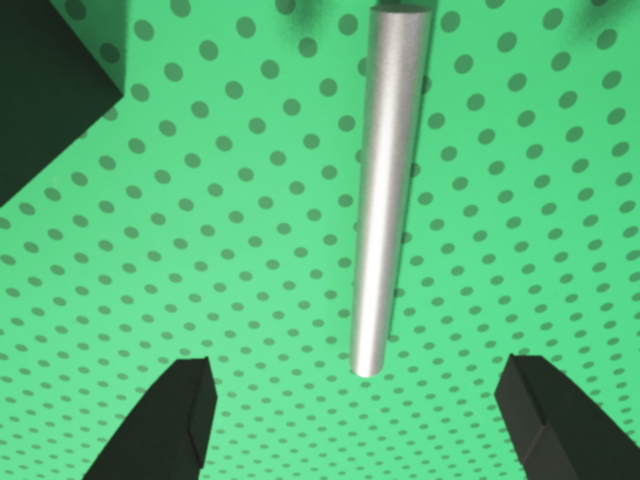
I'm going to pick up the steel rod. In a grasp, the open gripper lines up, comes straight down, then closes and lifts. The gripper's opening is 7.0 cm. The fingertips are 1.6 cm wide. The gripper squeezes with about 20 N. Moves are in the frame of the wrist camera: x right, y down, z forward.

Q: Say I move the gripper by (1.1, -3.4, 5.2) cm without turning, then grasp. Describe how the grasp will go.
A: It's held firmly, and lifts cleanly.

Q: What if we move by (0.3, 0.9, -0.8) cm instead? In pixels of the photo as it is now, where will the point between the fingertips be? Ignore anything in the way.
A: (372, 427)

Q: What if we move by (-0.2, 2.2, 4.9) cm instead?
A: (340, 393)
